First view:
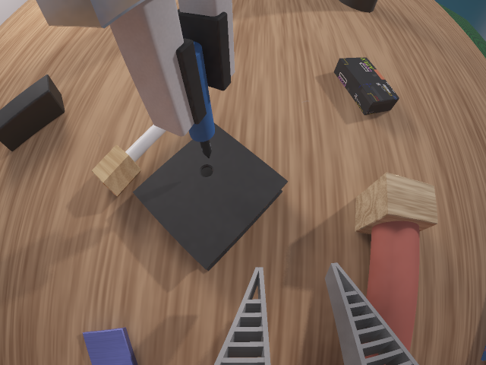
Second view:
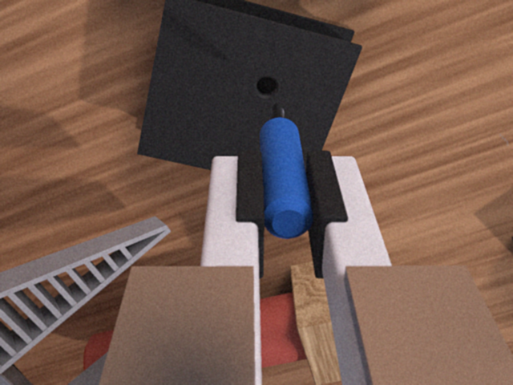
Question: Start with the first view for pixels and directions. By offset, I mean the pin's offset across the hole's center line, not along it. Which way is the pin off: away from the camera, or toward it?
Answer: away
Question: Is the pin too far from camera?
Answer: Yes
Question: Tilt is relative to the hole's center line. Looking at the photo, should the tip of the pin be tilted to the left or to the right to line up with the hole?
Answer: To the left.
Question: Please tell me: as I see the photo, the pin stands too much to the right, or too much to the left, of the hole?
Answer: Too much to the right
